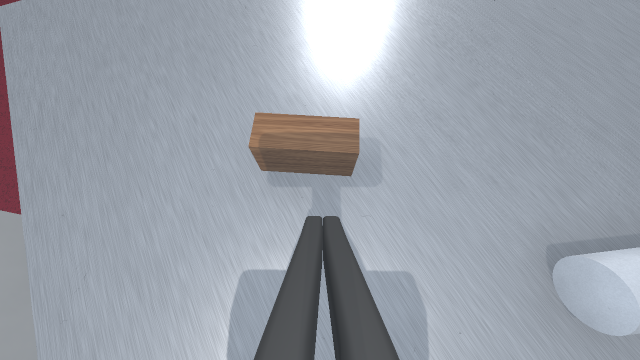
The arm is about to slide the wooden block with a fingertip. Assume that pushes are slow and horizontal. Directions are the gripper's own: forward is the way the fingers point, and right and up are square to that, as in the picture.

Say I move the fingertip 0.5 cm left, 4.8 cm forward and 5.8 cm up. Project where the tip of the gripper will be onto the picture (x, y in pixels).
[316, 124]

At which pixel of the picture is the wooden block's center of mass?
[306, 146]

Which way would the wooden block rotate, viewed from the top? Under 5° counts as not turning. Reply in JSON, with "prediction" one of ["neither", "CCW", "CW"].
{"prediction": "CCW"}

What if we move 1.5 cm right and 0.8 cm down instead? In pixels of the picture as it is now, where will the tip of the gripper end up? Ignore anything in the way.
[346, 242]

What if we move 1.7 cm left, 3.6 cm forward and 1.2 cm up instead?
[298, 189]
